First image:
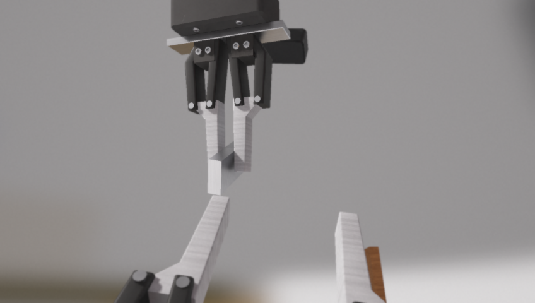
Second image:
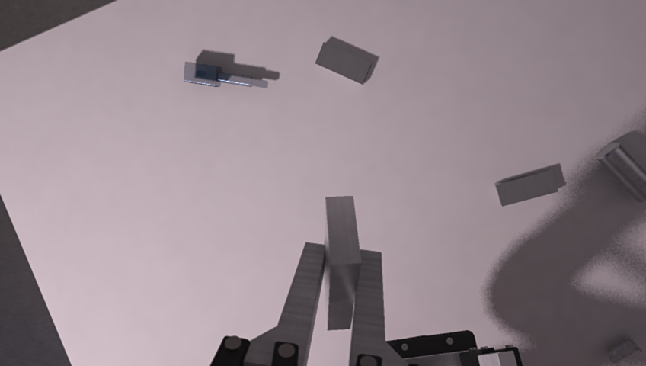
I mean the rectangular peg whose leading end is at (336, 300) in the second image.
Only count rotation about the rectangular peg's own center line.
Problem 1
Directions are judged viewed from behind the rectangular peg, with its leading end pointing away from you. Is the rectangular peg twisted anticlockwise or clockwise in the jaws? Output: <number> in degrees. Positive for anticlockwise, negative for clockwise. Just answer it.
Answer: 12
